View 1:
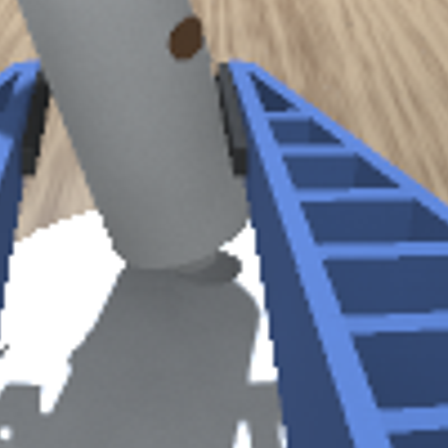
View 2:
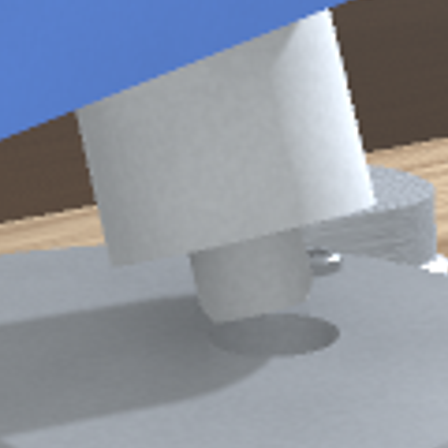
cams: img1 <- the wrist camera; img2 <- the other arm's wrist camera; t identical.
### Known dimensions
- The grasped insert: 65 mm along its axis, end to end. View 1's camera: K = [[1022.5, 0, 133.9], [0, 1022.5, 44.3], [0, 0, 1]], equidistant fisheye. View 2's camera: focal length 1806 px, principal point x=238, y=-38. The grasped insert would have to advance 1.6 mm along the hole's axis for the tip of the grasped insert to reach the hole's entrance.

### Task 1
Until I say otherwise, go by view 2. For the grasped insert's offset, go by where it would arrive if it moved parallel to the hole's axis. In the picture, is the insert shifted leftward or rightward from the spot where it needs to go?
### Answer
It's shifted leftward.
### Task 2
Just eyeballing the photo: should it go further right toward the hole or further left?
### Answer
It should go further right.
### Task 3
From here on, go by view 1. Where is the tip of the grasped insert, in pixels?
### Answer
x=193, y=257
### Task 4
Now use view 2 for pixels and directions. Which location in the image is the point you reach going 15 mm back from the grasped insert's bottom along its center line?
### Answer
x=226, y=159
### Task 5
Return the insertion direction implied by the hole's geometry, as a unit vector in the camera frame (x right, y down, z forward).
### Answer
[0.03, 0.99, 0.12]
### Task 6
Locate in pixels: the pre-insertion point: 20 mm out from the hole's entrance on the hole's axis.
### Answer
x=267, y=129
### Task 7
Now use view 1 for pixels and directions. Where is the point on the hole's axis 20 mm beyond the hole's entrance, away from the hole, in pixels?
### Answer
x=211, y=168
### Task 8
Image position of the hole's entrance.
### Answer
x=208, y=266
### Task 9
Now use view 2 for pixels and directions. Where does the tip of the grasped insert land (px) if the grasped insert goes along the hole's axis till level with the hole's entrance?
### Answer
x=261, y=326
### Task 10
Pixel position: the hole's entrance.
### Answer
x=273, y=334
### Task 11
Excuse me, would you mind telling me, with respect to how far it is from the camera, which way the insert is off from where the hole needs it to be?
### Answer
Too far from the camera
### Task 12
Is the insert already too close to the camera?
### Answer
No
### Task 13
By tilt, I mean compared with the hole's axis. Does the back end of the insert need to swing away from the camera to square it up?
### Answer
No
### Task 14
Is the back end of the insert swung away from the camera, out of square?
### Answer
Yes
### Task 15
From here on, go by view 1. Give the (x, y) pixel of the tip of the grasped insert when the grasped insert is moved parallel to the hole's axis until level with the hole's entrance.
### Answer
x=193, y=264
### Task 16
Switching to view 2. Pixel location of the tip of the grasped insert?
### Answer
x=261, y=310
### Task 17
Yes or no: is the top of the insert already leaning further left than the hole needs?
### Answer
yes
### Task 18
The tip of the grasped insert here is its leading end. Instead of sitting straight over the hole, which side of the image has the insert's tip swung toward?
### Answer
Right
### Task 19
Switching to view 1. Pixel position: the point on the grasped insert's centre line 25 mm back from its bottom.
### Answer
x=152, y=139
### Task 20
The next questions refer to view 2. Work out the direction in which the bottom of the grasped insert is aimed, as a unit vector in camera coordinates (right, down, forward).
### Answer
[0.23, 0.97, -0.11]
